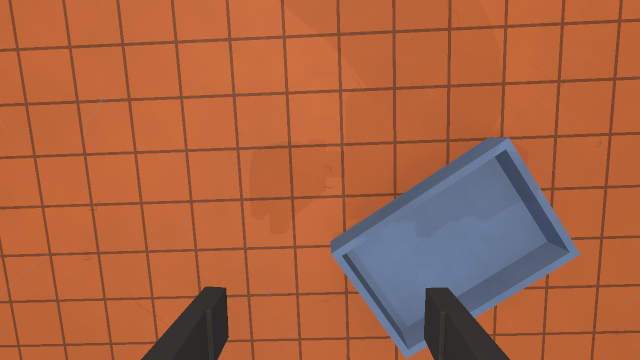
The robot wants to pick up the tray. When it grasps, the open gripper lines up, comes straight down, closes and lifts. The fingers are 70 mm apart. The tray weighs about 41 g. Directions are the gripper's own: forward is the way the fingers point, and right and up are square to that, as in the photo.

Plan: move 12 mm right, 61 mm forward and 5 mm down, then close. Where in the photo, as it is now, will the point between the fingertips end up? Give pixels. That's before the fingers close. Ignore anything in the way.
(347, 260)

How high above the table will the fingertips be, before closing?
13 mm

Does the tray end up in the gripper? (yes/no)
yes

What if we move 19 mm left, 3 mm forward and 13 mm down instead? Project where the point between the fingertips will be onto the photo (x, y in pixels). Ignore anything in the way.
(274, 341)

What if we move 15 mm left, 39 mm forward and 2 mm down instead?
(294, 271)

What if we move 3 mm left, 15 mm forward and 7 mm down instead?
(317, 308)

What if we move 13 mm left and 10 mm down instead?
(290, 337)

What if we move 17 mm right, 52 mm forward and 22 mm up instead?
(360, 215)

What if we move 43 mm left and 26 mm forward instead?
(227, 280)

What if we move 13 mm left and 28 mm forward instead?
(295, 277)

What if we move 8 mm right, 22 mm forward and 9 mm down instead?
(343, 304)
